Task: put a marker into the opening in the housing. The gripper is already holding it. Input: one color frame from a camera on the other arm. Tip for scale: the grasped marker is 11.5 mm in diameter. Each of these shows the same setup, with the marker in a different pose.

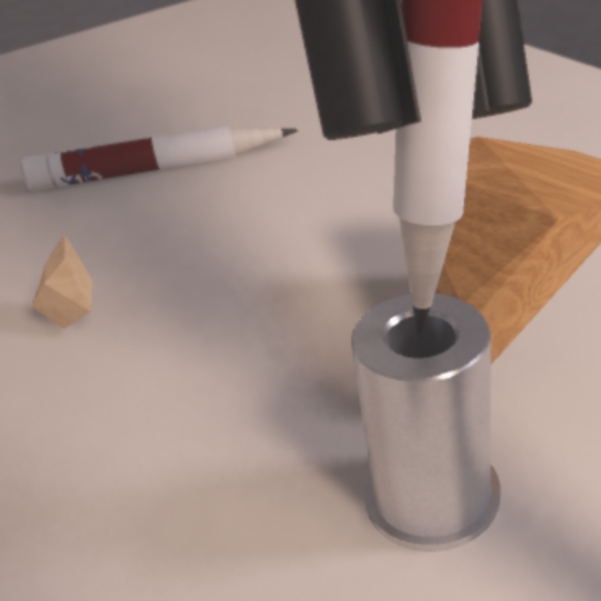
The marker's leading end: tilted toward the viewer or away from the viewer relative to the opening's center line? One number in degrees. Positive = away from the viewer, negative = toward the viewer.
-4.9

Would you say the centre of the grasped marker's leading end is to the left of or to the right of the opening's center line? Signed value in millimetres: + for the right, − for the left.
-0.1
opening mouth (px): (420,333)
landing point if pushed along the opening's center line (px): (419,332)
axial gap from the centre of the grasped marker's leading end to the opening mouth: 0.2 mm

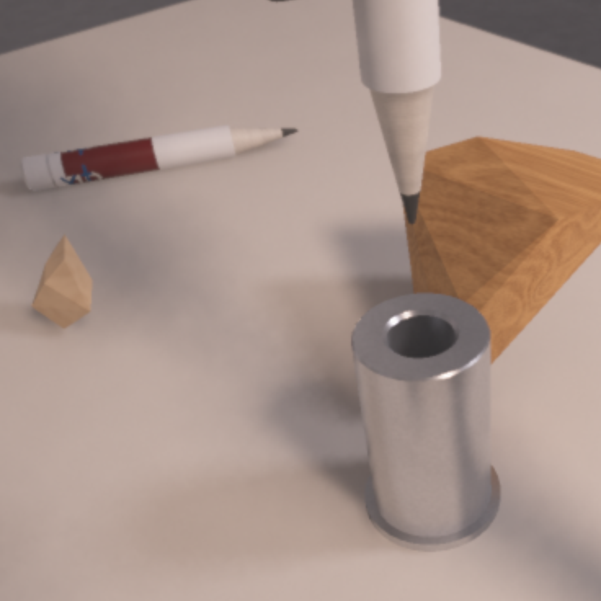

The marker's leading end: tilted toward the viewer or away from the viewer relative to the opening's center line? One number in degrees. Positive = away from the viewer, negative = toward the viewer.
0.0

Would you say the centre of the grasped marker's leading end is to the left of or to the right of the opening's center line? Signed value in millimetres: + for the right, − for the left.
0.0
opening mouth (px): (420,333)
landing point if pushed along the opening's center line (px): (420,333)
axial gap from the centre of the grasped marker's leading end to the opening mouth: 23.0 mm

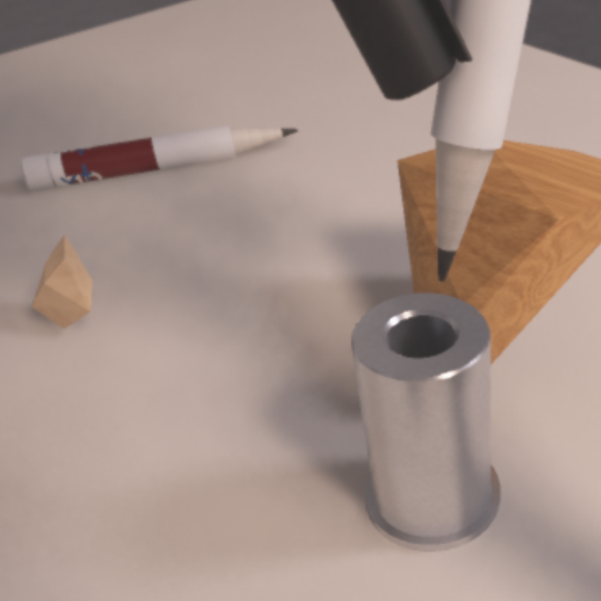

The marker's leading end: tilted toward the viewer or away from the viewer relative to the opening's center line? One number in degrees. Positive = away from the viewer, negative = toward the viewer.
-14.1

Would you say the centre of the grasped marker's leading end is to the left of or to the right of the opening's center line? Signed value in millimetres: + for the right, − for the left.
4.3
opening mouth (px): (420,333)
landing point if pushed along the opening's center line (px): (444,333)
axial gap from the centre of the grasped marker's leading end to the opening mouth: 11.6 mm

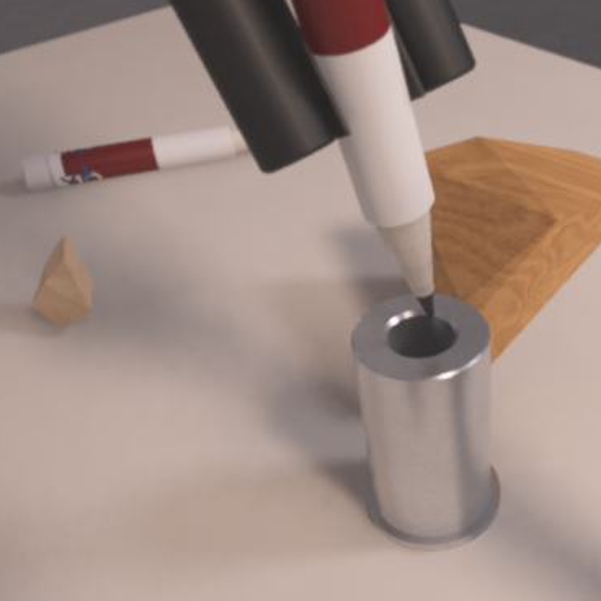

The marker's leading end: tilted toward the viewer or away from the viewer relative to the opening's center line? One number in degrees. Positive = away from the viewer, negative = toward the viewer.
4.4

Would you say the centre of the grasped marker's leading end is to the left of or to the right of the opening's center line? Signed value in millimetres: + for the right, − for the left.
2.1
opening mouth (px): (420,333)
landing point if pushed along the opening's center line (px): (432,338)
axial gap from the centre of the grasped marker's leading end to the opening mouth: 5.1 mm

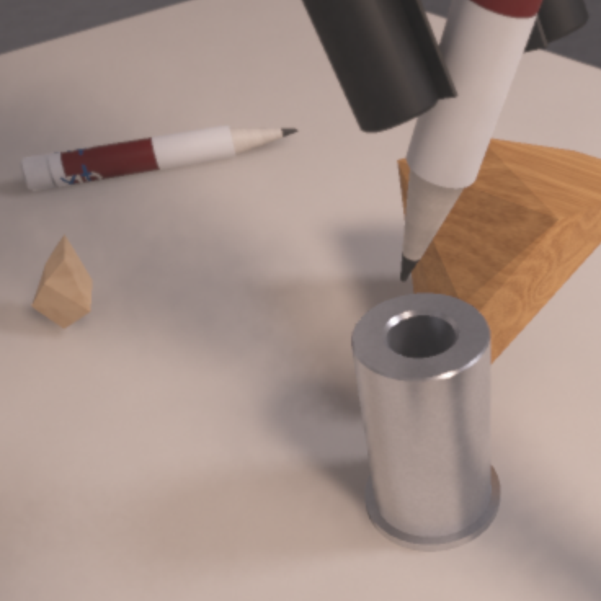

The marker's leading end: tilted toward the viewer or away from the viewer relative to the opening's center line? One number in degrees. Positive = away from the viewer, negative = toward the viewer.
5.9

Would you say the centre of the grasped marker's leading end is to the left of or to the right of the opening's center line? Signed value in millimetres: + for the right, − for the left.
-2.3
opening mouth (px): (420,333)
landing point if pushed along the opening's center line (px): (406,320)
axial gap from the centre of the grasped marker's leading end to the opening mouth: 9.1 mm

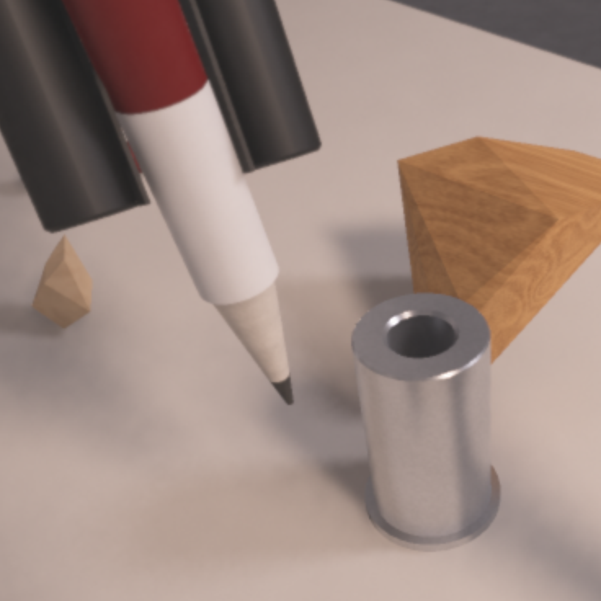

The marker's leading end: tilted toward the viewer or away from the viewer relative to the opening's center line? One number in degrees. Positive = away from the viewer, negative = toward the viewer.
-1.7

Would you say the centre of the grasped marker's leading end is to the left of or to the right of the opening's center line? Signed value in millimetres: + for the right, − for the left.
-23.3
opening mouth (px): (420,333)
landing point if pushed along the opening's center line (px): (294,422)
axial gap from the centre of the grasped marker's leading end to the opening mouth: 4.4 mm
